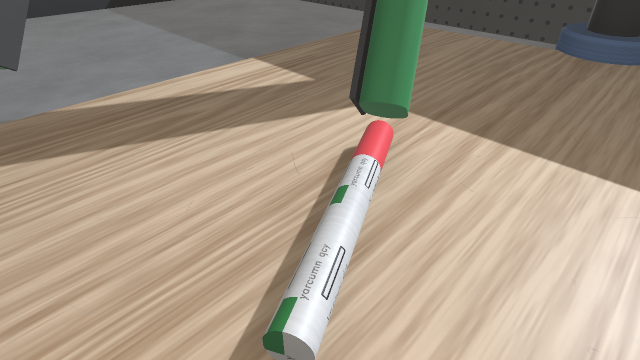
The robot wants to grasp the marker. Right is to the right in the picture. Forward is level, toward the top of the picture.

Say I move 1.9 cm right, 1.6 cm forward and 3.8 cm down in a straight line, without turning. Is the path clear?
Yes
